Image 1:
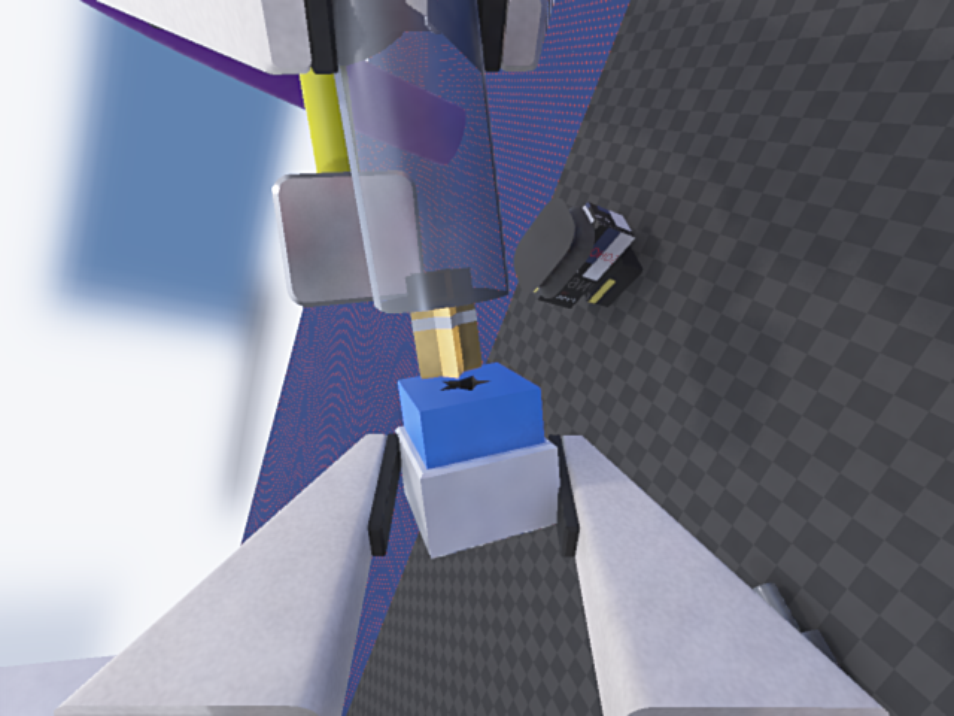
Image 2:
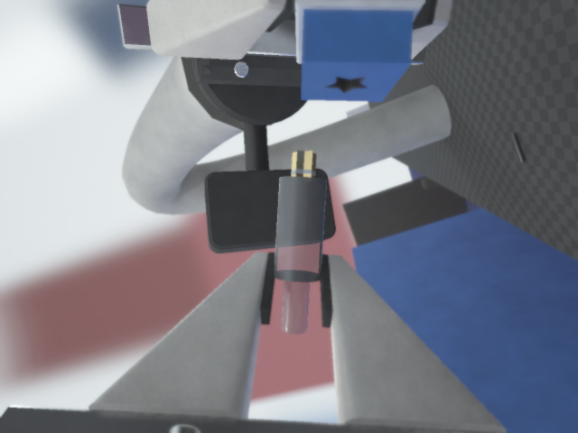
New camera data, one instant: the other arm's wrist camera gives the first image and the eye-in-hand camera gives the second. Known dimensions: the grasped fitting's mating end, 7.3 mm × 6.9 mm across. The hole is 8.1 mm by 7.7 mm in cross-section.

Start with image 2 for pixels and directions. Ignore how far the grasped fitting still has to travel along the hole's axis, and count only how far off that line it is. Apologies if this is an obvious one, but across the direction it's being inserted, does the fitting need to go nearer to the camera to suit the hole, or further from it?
nearer
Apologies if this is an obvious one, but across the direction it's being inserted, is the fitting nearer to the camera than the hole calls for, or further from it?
further
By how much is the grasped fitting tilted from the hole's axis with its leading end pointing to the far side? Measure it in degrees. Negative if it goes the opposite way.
0.9
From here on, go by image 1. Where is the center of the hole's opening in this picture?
x=463, y=383
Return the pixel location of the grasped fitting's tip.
x=449, y=371
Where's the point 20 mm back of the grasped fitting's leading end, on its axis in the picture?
x=423, y=190
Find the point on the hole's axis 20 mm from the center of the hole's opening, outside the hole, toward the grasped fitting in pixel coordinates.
x=450, y=266
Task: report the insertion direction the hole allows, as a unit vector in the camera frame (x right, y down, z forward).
[0.10, 0.97, 0.23]
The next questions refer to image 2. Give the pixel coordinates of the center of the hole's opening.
x=347, y=84
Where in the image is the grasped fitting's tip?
x=304, y=152
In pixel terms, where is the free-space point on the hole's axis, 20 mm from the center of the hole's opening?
x=344, y=178
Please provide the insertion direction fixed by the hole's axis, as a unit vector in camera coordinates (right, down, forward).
[0.03, -1.00, -0.02]
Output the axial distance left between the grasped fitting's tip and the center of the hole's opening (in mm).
10
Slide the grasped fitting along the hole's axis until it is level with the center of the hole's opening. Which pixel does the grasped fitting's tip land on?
x=305, y=119
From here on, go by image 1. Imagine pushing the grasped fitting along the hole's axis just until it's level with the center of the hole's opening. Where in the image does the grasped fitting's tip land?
x=459, y=449
